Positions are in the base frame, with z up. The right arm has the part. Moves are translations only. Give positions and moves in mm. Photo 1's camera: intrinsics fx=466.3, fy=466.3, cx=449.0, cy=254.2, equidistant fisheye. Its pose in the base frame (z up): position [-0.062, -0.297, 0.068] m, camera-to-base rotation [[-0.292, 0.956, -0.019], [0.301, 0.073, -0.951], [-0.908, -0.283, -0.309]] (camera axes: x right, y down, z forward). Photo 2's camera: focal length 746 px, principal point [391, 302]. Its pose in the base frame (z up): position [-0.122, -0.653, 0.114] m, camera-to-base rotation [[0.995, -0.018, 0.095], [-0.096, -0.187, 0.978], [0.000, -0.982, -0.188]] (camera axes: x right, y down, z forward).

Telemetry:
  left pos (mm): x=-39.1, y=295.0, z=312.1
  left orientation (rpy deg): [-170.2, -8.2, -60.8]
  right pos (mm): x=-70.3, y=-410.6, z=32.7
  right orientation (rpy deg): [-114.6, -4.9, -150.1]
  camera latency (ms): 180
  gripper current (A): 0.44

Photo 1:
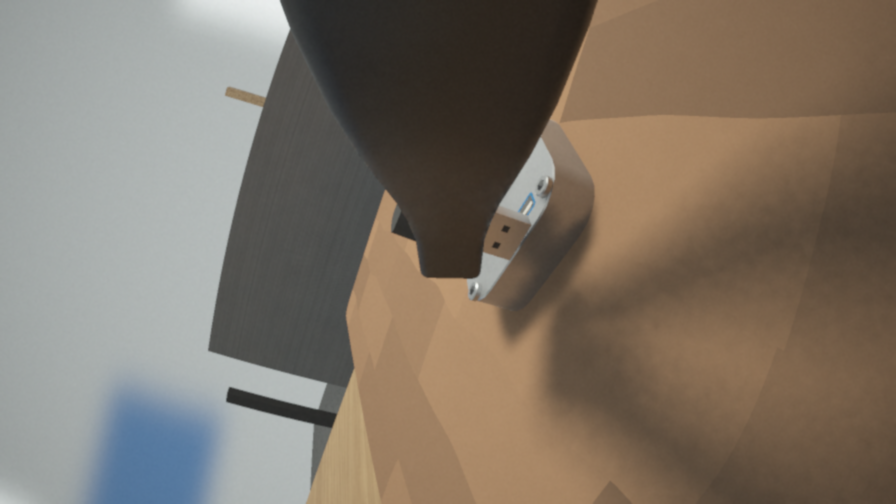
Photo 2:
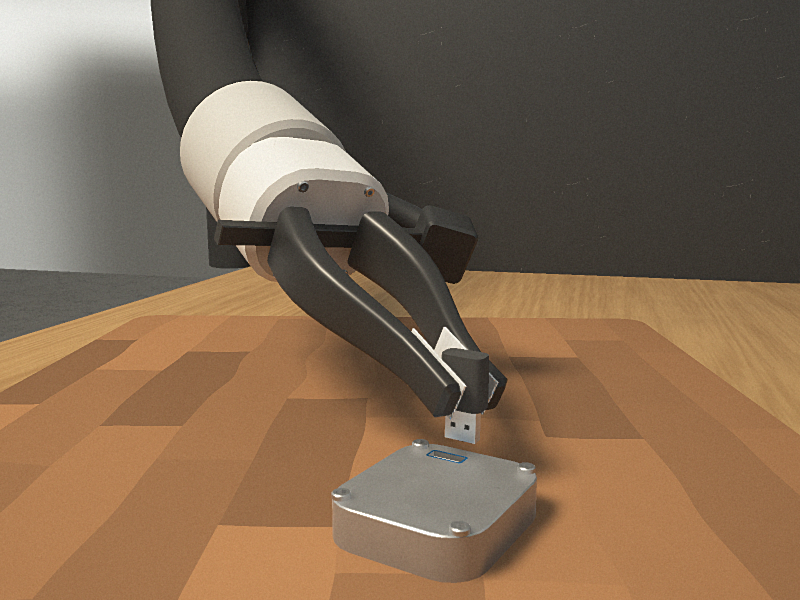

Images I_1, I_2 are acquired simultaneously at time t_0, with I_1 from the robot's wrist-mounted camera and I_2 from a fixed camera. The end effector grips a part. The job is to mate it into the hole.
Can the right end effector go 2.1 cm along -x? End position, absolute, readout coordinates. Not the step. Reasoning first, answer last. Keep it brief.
Now at x=-70.3, y=-410.6, z=32.7
Move by x=-21.0, y=0.0, z=0.0
x: -70.3 - 21.0 = -91.3
y: -410.6 + 0.0 = -410.6
z: 32.7 + 0.0 = 32.7
Answer: x=-91.3, y=-410.6, z=32.7
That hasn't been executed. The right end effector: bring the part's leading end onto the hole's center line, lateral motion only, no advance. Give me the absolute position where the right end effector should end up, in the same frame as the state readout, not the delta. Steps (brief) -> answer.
Now at x=-70.3, y=-410.6, z=32.7
Move by x=-6.9, y=-8.7, z=0.0
x: -70.3 - 6.9 = -77.2
y: -410.6 - 8.7 = -419.3
z: 32.7 + 0.0 = 32.7
Answer: x=-77.2, y=-419.3, z=32.7
